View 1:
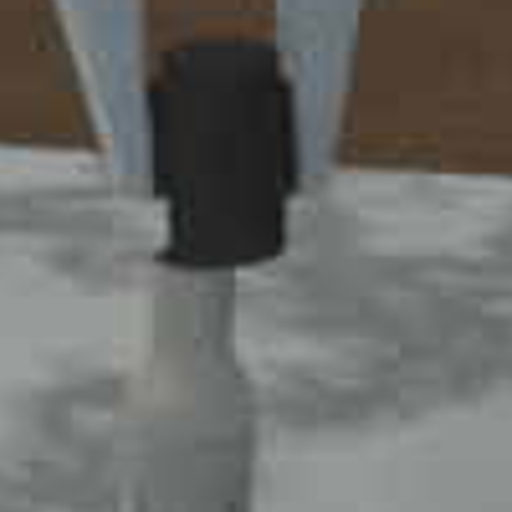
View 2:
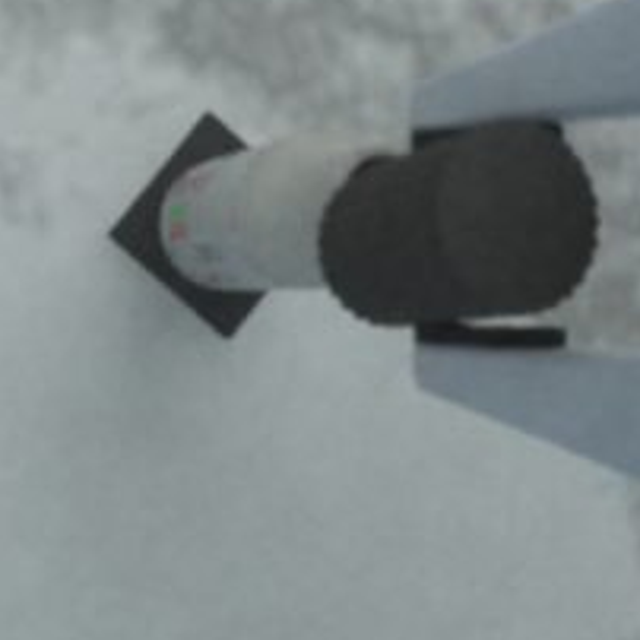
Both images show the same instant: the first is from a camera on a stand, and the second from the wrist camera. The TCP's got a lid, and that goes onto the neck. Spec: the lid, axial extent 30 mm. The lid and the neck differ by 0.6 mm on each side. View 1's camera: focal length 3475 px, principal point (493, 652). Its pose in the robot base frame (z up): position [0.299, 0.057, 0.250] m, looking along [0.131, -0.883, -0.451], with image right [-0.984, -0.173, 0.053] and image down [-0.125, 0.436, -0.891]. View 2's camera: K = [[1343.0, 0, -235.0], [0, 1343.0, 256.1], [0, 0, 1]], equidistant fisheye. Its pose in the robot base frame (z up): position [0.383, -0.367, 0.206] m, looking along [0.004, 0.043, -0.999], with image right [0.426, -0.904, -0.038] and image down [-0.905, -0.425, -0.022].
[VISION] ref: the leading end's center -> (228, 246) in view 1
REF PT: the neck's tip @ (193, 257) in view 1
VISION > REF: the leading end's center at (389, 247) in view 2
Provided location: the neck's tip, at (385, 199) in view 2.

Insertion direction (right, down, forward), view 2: [0.04, 0.02, 1.00]
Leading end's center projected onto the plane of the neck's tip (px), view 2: (383, 247)
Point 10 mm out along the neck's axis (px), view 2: (423, 193)
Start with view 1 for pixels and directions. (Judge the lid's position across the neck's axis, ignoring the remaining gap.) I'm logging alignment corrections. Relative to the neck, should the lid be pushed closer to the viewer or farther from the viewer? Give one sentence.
It should be pushed closer to the viewer.
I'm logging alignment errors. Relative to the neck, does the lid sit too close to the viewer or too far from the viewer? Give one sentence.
It sits too far from the viewer.
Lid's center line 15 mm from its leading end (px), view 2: (449, 232)
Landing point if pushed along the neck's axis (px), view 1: (227, 256)
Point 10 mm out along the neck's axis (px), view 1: (194, 193)
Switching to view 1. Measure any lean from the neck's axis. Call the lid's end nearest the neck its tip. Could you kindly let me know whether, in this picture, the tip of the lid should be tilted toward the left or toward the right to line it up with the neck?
The tip should be tilted toward the left.
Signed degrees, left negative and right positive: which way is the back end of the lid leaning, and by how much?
-4°
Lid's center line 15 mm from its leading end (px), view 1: (223, 150)
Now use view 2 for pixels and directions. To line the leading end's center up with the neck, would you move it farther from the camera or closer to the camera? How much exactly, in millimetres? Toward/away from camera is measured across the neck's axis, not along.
1 mm farther
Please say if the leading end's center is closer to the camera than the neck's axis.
Yes
